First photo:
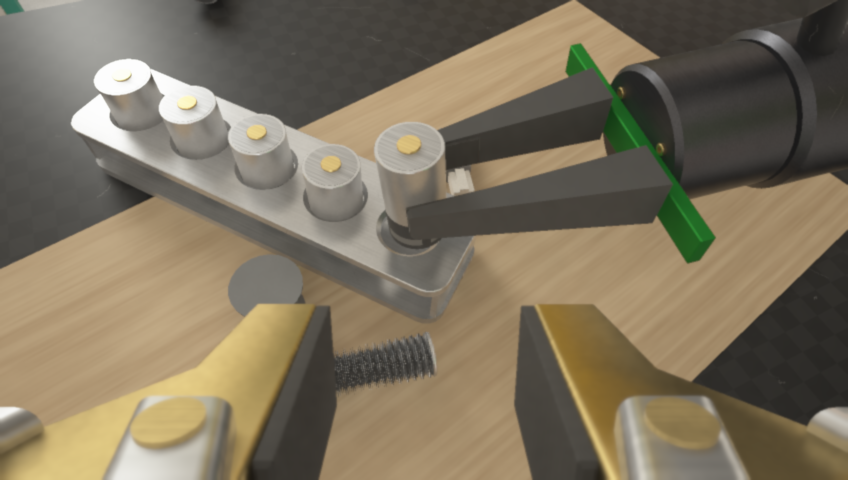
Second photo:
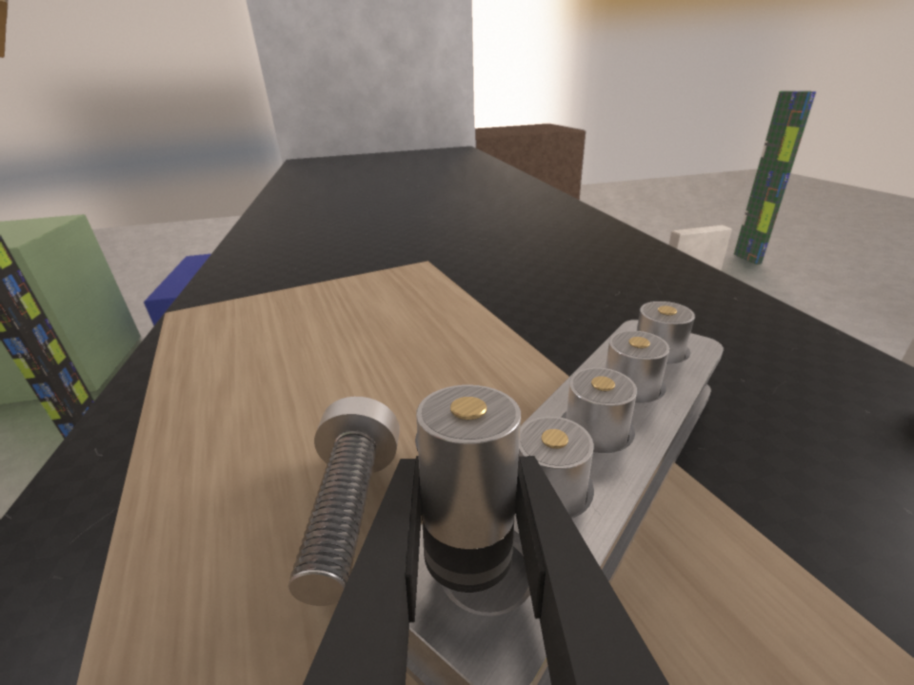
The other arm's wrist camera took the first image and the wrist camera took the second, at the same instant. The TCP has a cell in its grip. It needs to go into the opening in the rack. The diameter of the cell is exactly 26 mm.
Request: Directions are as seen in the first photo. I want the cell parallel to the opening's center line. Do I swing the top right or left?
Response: Right
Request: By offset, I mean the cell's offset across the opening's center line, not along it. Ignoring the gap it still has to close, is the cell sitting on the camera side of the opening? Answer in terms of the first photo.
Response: Yes
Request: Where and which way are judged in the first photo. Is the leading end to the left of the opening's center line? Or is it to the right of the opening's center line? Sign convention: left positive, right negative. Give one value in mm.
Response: -3.9
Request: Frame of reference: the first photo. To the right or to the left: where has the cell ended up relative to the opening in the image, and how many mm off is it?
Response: To the right, 3.9 mm
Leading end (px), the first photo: (418, 225)
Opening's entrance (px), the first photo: (409, 227)
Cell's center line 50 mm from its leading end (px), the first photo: (409, 146)
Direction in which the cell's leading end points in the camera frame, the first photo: [0.05, 0.56, 0.83]
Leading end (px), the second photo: (468, 553)
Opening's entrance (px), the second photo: (487, 564)
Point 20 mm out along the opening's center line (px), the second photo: (486, 522)
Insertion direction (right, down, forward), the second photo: [0.04, 0.86, 0.51]
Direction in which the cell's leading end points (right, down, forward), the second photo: [0.01, 0.91, 0.42]
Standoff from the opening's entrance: 9.7 mm
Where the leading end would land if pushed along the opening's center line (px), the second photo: (468, 572)
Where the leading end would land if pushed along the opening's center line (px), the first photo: (417, 237)
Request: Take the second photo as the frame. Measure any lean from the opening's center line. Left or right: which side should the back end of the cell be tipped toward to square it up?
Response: Left
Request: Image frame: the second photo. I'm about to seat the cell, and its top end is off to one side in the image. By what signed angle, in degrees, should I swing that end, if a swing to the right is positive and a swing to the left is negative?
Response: -2°
